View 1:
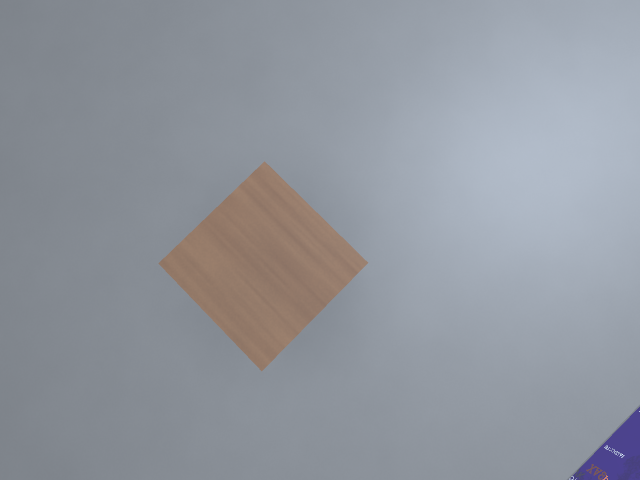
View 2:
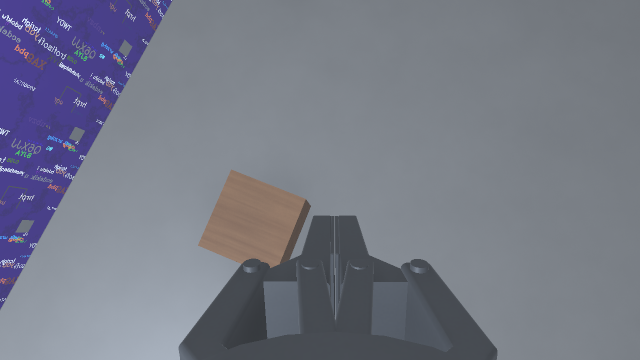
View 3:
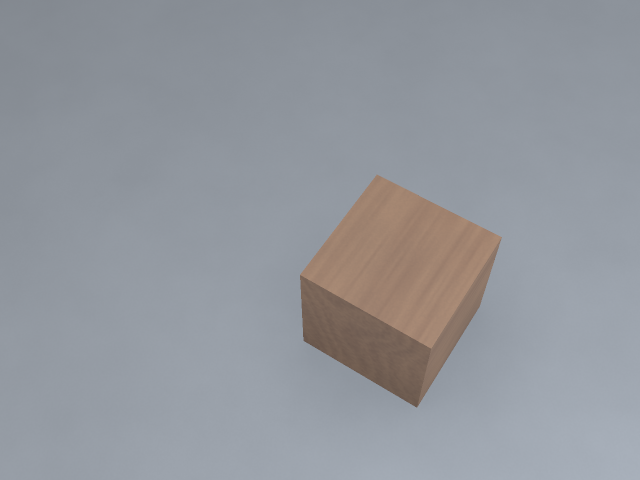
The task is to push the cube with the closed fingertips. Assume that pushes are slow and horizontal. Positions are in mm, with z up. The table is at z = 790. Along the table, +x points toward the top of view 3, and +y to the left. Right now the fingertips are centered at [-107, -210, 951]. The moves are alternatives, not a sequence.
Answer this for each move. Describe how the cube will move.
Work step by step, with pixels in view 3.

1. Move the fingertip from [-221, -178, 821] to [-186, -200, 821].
Center of mass: [397, 291]
Path: [381, 442] to [437, 353]
Looking along the push, its line passes 27 mm right of the center of mass.
Pushing on the right turns it counterclockwise.
Answer: It slides, and turns counterclockwise by about 20° (seen from above).

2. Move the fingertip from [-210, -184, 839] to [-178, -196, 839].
Center of mass: [397, 291]
Path: [402, 393] to [431, 311]
Looking along the push, its line passes 16 mm right of the center of mass.
Pushing on the right turns it counterclockwise.
Answer: It slides, and turns counterclockwise by about 25° (seen from above).
